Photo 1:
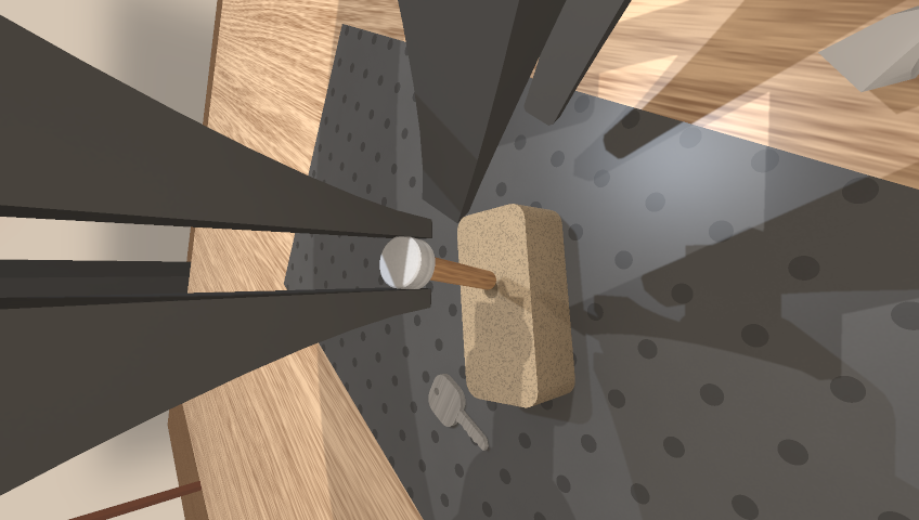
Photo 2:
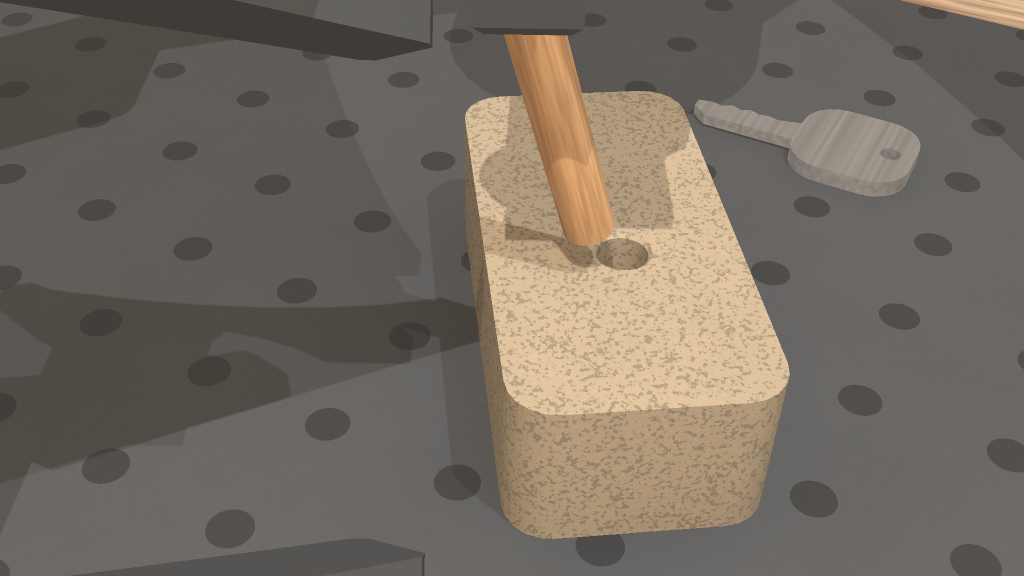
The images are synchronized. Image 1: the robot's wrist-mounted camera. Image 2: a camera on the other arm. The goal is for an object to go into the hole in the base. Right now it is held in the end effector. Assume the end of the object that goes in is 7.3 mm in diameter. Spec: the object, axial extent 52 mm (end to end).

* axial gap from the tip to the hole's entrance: 7 mm
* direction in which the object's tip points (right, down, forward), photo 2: [0.24, 0.66, 0.72]
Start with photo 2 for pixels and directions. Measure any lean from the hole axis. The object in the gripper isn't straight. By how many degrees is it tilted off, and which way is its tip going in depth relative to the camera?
9°, tip away from the camera
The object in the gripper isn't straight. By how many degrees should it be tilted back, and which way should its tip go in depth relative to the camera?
9°, tip toward the camera
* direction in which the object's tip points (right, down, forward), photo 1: [0.53, 0.14, 0.84]
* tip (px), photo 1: (487, 280)
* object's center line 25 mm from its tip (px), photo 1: (451, 272)
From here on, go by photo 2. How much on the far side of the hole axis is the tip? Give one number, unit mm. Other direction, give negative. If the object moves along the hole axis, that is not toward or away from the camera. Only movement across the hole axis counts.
-4
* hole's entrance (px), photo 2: (622, 251)
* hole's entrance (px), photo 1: (490, 289)
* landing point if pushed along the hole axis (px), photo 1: (500, 279)
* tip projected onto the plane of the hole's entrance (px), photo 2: (585, 267)
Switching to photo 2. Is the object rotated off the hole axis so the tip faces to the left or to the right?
right
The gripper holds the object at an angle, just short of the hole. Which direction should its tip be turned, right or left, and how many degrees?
Left, 14 degrees
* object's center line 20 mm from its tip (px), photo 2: (558, 118)
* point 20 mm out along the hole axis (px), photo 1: (452, 290)
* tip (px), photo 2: (588, 226)
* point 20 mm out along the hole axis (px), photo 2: (634, 135)
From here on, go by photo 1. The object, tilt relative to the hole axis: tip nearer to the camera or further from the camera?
further
